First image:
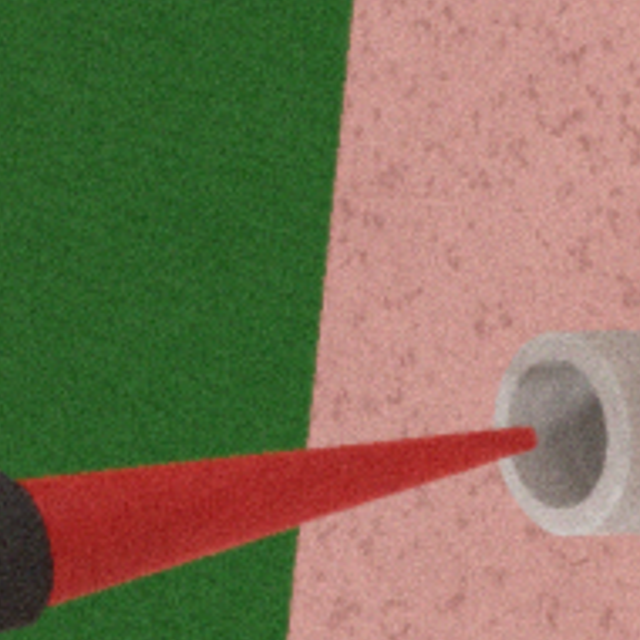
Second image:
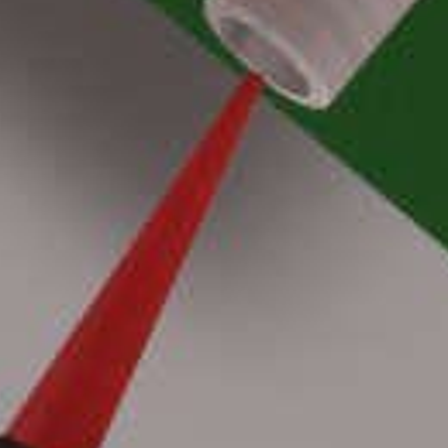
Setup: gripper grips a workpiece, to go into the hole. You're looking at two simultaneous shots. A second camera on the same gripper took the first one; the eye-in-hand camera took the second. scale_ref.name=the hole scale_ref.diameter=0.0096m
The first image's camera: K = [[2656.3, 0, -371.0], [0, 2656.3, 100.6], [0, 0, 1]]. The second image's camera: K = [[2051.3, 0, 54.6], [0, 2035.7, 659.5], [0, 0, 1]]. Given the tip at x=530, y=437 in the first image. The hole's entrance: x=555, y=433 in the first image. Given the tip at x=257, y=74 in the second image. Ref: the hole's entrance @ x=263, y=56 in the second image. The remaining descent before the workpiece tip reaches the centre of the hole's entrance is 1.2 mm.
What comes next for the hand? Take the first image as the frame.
Swing the workpiece's tail end 9° toward the top of the picture and 6° toward the viewer, pivoting on its tip. Shift the workpiece 1 mm toward the viewer. Then push it straight in.
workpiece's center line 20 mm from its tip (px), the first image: x=252, y=496
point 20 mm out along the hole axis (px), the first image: x=289, y=440
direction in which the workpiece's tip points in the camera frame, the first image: [0.95, -0.15, 0.26]
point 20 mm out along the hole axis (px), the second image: x=105, y=247
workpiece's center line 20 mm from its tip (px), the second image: x=136, y=291
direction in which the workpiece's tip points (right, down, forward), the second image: [0.49, -0.87, -0.10]
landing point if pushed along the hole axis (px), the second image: x=266, y=62
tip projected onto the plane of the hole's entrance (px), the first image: x=545, y=436
